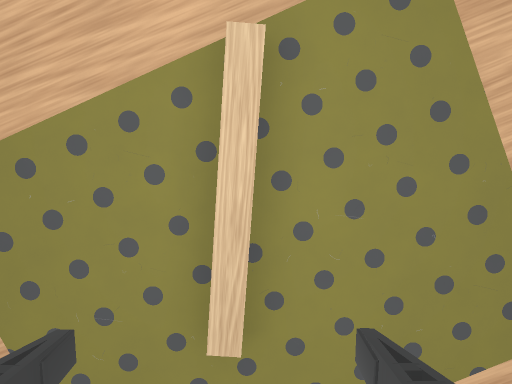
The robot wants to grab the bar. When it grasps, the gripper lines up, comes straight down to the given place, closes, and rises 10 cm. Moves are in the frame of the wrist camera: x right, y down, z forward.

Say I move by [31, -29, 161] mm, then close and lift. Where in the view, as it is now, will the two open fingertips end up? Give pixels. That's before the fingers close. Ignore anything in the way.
[228, 211] and [335, 211]

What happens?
A finger hits the bar on the way in.

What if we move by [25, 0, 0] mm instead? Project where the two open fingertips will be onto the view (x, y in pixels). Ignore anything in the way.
[162, 345] and [441, 344]

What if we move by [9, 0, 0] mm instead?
[108, 345] and [387, 344]

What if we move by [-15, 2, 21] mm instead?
[63, 324] and [294, 323]

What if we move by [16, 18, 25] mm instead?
[155, 363] and [378, 362]

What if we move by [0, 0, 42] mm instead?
[128, 300] and [325, 299]

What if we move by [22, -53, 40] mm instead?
[182, 170] and [381, 171]

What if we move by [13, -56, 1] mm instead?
[121, 150] and [397, 151]
